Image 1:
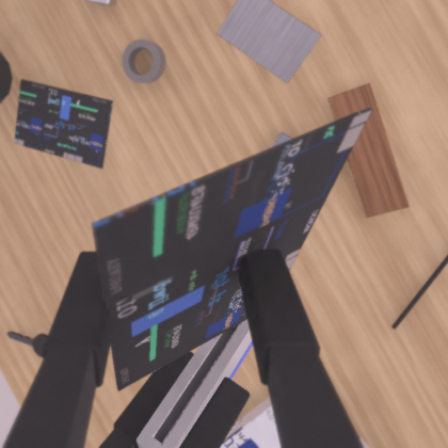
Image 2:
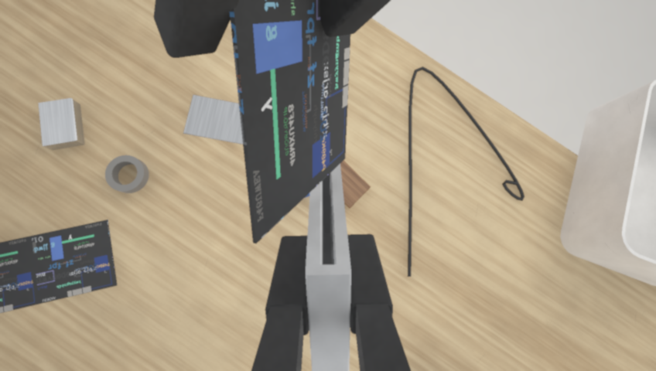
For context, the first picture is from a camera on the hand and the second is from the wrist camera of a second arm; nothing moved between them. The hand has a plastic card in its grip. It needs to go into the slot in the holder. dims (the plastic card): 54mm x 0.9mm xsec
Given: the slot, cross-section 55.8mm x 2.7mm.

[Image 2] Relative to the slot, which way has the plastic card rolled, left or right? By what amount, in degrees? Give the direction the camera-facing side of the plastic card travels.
25° left
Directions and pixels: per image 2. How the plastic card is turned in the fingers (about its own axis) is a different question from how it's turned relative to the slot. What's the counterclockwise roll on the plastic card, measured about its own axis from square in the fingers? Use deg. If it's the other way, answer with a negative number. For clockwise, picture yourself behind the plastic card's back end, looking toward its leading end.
29
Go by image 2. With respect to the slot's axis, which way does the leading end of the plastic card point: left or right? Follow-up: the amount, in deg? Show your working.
Leading end at (309, 192)
30 mm back along its center line: (308, 86)
If it were straight, that would be at (303, 87)
The difference has a component of 4.4 px right
At about 4.07 px/mm, that's 4.4 / 4.07 = 1.1 mm
Its back end leans asin(1.1 / 30) = 2° that way, so its leading end points left
Final answer: 2° left
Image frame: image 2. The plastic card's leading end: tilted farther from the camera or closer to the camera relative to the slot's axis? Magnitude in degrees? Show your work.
If it were straight, the plastic card would be seen about 59° from end-on
It's seen about 61° from end-on
Its back end leans 61 - 59 = 2° farther from the camera, so its leading end points closer to the camera
Final answer: 2° closer
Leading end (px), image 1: (199, 344)
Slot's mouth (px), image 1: (212, 355)
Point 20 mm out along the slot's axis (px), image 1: (217, 332)
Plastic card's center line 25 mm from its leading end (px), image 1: (208, 311)
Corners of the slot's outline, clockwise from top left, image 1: (255, 284), (262, 288), (161, 443), (153, 437)
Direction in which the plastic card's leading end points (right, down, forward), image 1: [-0.07, 0.60, 0.80]
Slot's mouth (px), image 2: (326, 196)
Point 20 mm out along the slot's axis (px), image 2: (325, 131)
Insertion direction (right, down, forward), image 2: [0.02, 0.87, 0.50]
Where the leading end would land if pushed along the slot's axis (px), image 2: (309, 197)
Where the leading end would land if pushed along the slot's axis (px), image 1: (198, 346)
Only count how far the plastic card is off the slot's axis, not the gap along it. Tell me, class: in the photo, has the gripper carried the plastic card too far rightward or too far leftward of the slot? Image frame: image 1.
It has carried it too far leftward.
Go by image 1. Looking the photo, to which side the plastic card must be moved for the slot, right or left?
Right
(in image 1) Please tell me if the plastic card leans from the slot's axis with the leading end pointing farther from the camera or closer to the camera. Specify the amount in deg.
1° closer
